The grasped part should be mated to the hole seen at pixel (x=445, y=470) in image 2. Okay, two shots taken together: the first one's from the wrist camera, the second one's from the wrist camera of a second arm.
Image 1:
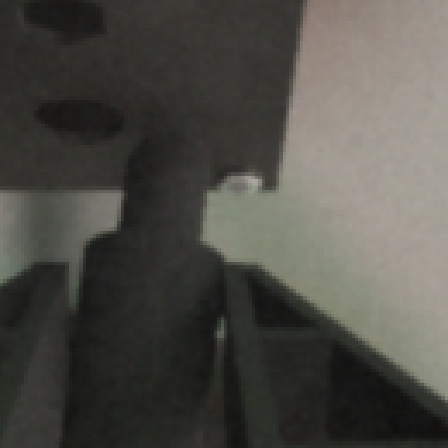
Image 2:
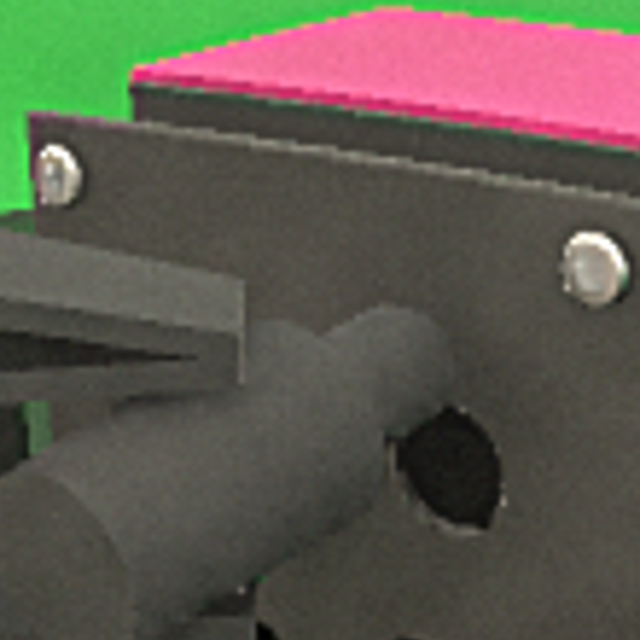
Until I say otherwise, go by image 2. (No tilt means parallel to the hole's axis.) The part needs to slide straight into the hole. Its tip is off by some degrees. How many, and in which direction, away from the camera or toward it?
6 degrees, toward the camera.

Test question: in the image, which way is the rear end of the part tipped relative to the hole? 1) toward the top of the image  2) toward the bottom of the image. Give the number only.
2

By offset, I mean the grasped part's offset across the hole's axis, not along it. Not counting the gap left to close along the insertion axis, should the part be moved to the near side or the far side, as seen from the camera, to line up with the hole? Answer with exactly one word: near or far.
far

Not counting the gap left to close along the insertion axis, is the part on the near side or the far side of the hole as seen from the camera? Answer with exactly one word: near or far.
near

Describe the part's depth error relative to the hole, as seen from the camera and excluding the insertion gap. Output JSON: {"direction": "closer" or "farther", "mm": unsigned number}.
{"direction": "closer", "mm": 6.1}

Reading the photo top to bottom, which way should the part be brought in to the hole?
Toward the bottom

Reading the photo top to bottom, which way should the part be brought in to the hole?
Toward the bottom

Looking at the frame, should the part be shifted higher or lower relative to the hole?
Lower
